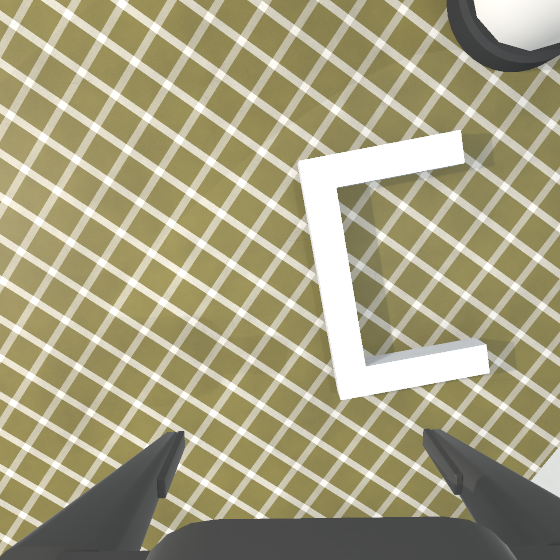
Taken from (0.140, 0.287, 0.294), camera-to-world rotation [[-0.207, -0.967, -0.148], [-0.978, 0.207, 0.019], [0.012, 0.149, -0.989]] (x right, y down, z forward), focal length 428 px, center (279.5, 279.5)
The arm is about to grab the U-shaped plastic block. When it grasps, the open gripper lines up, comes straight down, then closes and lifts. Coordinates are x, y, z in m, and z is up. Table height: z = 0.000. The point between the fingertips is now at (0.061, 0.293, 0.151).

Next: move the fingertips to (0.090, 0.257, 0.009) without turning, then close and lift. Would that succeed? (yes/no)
yes

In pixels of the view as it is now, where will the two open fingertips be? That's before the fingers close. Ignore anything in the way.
(270, 280) and (396, 279)
